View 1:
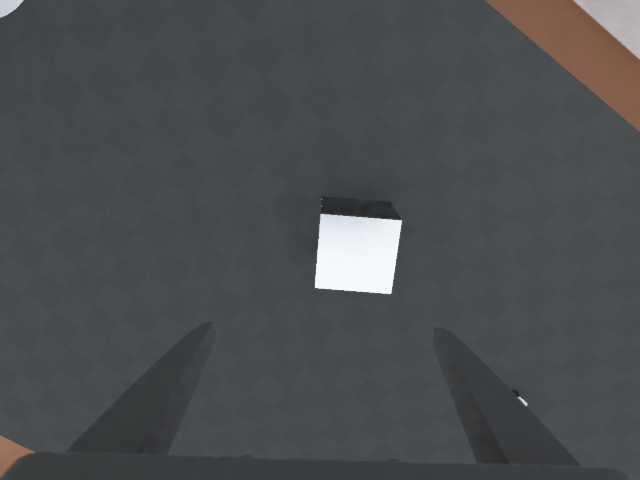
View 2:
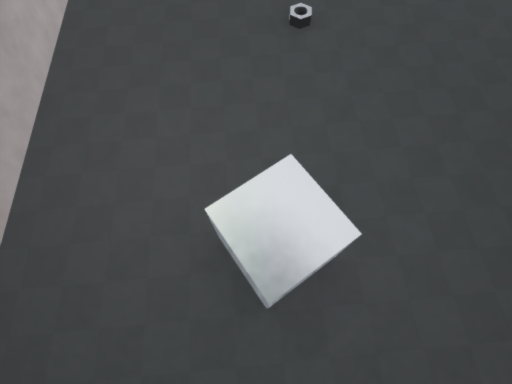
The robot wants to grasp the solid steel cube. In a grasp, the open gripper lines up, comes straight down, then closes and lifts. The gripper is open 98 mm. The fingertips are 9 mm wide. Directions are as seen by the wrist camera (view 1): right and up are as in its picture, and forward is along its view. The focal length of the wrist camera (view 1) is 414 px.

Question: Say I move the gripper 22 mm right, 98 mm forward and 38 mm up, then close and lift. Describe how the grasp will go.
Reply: It's held firmly, and lifts cleanly.

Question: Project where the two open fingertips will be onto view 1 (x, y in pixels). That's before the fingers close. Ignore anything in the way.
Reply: (283, 243) and (426, 246)

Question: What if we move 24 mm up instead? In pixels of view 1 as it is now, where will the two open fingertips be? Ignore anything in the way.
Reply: (215, 277) and (433, 282)

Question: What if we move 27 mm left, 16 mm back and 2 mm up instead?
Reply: (140, 333) and (377, 339)
